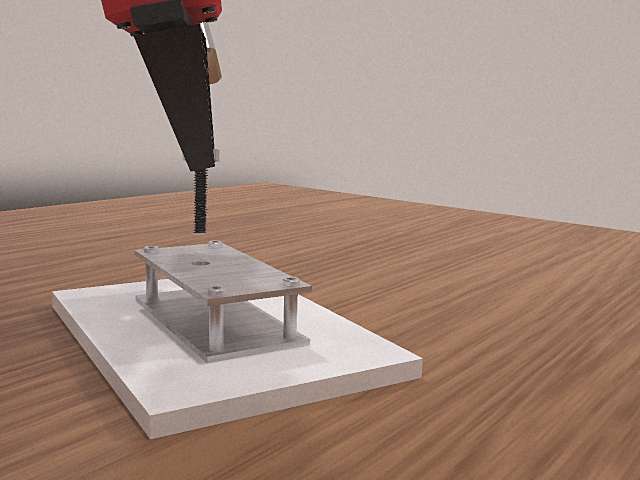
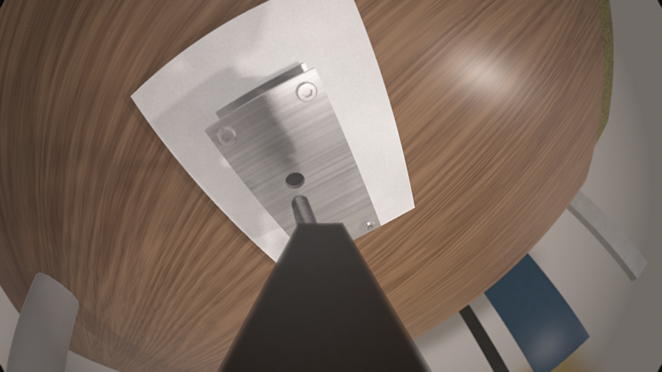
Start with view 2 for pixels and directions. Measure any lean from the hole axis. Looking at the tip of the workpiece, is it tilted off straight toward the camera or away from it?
Away
